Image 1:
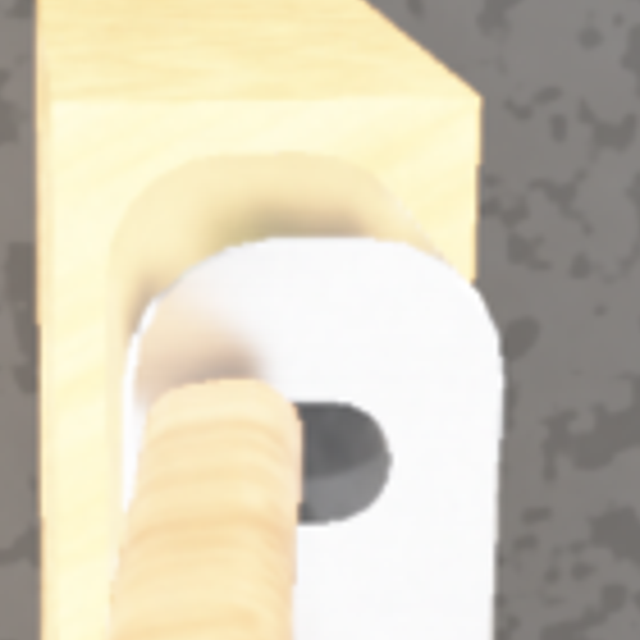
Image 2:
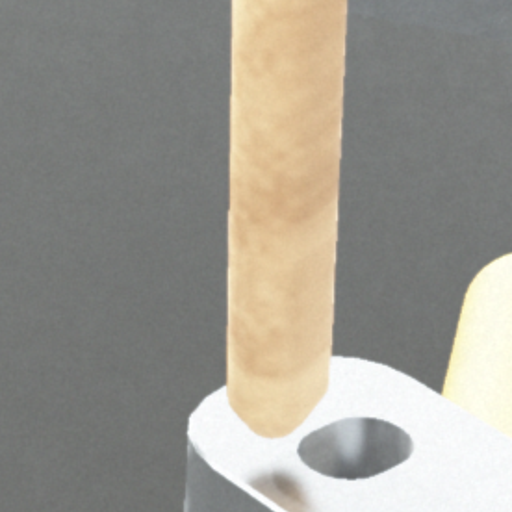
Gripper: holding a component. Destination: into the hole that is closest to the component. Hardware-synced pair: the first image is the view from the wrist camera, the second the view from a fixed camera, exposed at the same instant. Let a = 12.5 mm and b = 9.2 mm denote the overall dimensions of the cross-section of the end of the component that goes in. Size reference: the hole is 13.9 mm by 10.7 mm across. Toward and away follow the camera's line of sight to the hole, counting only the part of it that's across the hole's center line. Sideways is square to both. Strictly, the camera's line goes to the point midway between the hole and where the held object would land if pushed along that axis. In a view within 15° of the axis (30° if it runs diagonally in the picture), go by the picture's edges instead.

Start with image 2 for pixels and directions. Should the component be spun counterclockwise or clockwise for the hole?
Clockwise
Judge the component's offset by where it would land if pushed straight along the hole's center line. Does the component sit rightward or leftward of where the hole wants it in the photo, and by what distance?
Leftward, 9 mm
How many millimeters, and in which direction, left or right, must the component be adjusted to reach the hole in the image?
9 mm, right
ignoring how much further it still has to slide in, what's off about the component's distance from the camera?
it's too close
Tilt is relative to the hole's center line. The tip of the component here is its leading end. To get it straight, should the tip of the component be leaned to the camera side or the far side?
Lean it 9° to the camera side.
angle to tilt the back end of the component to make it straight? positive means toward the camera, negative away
-9°
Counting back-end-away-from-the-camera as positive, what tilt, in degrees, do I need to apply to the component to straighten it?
9 degrees
